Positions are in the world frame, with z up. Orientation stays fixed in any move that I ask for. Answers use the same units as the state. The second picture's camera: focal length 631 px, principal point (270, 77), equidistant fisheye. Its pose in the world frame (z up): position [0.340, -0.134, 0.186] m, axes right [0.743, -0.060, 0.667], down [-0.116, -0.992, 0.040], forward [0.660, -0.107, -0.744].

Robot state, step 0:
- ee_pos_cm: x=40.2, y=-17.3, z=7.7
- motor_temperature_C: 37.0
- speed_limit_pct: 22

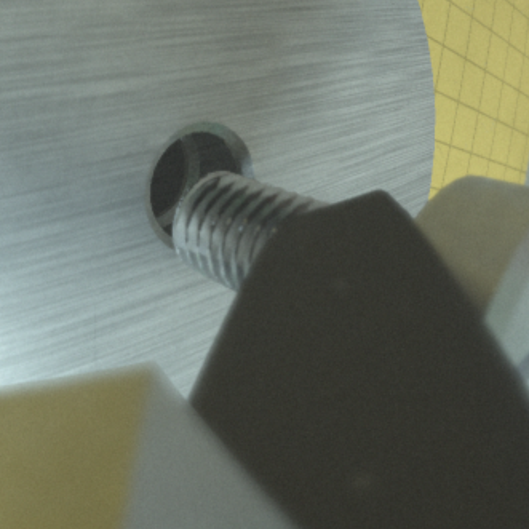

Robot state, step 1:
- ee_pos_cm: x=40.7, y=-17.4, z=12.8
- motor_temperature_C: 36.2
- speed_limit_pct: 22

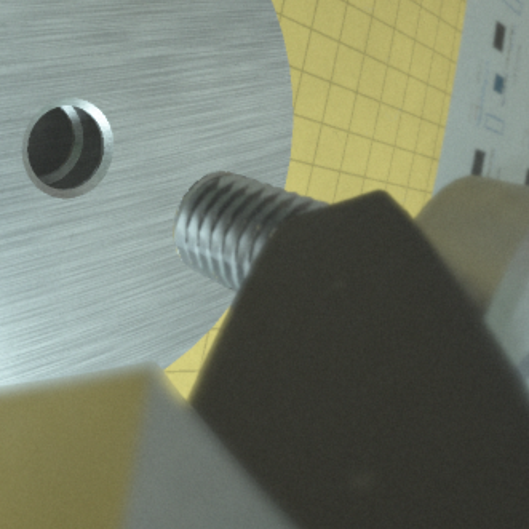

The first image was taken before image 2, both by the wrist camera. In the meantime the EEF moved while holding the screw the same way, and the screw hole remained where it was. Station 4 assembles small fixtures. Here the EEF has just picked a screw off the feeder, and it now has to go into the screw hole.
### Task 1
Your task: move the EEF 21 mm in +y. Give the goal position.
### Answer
x=40.7, y=-15.3, z=12.8

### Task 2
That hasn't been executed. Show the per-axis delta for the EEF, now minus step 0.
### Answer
x=0.5, y=-0.1, z=5.1
